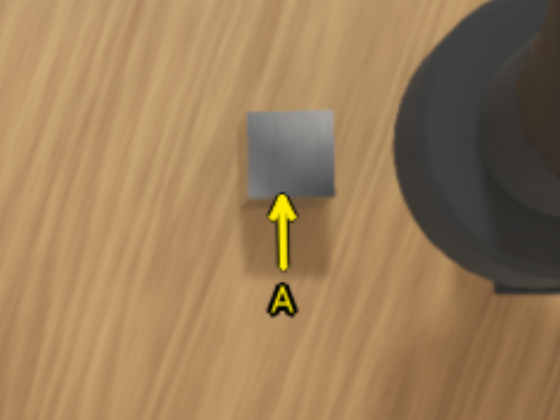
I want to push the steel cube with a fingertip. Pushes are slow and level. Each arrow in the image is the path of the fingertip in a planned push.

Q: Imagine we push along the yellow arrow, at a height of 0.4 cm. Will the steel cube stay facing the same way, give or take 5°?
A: Yes.
